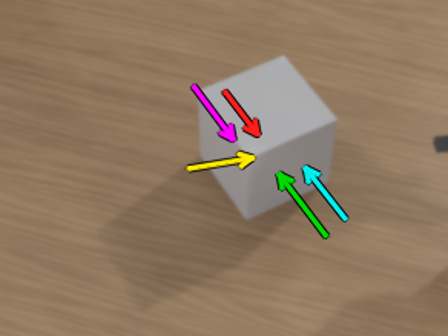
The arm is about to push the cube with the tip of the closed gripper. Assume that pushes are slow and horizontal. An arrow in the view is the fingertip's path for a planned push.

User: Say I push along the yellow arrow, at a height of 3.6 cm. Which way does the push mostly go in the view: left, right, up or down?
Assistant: right

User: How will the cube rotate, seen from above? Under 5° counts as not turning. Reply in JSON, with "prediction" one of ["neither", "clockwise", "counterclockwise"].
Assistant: {"prediction": "counterclockwise"}
